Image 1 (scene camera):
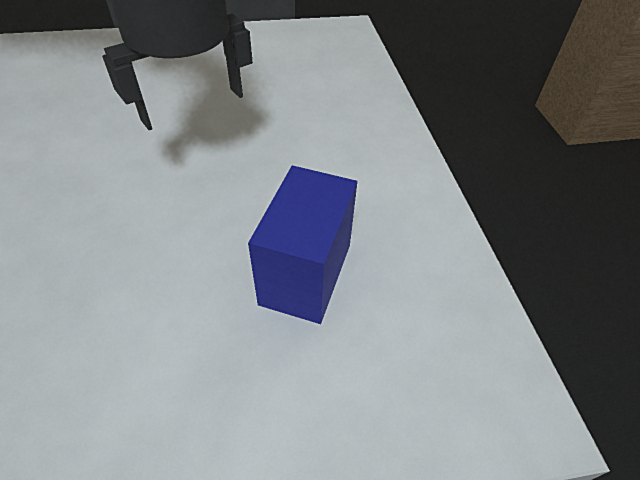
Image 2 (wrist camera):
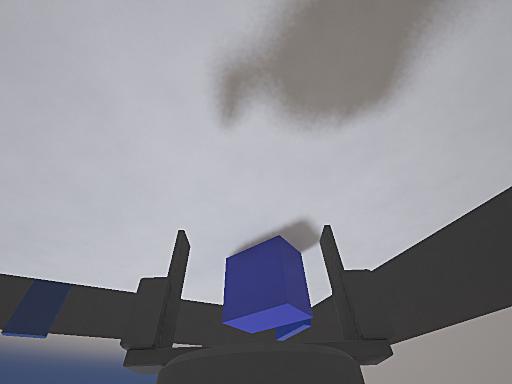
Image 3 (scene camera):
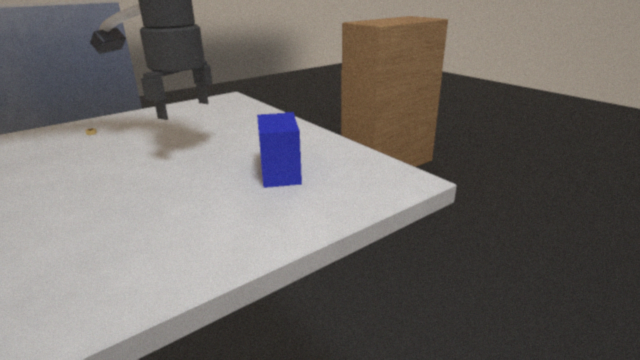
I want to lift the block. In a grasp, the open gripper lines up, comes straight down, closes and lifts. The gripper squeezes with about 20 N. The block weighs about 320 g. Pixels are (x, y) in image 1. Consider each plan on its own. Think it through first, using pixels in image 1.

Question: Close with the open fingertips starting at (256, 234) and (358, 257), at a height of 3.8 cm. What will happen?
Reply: Way in: clear.
The fingers overlap it by 4.1 cm from their tips.
Width at the pads: 5.3 cm
Once gripped, the pads press on it head-on.
Weight: about 320 g
Center of mass: (306, 244), 0.1 cm horizontally from the middle of where it's gripped
The pads can hold that.
Answer: It's held firmly, and lifts cleanly.

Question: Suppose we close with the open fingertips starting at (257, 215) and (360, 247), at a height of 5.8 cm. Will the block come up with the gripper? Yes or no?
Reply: Way in: clear.
The fingers overlap it by 2.0 cm from their tips.
Width at the pads: 5.3 cm
Once gripped, the pads press on it head-on.
Weight: about 320 g
Center of mass: (306, 244), 0.2 cm horizontally from the middle of where it's gripped
The pads can hold that.
Answer: Yes

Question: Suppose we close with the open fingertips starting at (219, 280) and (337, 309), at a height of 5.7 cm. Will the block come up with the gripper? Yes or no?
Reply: Way in: clear.
Between the pads: nothing. They close 0.8 cm to the side of it.
Answer: No

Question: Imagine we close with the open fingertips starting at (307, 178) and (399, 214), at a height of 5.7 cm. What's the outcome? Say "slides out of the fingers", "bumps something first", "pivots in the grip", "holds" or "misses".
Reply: Way in: clear.
The fingers overlap it by 2.1 cm from their tips.
They meet a corner or a slope.
That's too steep for friction to hold.
Answer: slides out of the fingers

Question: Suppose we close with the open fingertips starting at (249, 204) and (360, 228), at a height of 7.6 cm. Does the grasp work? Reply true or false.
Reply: Way in: clear.
The fingers overlap it by 0.3 cm from their tips.
Width at the pads: 5.3 cm
Once gripped, the pads press on it head-on.
Weight: about 320 g
Center of mass: (306, 244), 0.4 cm horizontally from the middle of where it's gripped
The pads can hold that.
Answer: true

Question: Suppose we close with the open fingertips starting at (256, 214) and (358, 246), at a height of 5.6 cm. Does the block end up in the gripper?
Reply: Way in: clear.
The fingers overlap it by 2.2 cm from their tips.
Width at the pads: 5.3 cm
Once gripped, the pads press on it head-on.
Weight: about 320 g
Center of mass: (306, 244), 0.1 cm horizontally from the middle of where it's gripped
The pads can hold that.
Answer: Yes.

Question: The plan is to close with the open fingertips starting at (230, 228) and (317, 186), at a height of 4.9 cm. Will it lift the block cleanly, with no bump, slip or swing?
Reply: Way in: clear.
The fingers overlap it by 3.0 cm from their tips.
They meet a corner or a slope.
That's too steep for friction to hold.
Answer: No

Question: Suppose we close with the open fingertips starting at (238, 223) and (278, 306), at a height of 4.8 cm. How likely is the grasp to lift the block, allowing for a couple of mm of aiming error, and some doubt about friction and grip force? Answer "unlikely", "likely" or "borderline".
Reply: Way in: clear.
The fingers overlap it by 3.1 cm from their tips.
They meet a corner or a slope.
That's too steep for friction to hold.
Answer: unlikely
